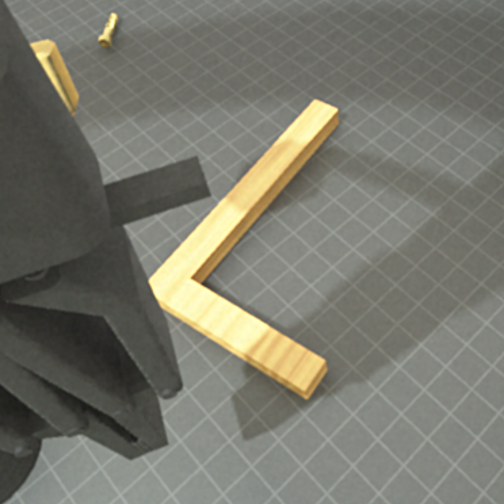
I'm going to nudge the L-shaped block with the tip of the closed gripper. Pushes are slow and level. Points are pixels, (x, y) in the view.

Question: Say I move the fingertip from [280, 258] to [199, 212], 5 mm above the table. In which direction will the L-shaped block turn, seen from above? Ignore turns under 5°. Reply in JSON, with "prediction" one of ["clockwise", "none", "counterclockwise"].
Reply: {"prediction": "none"}
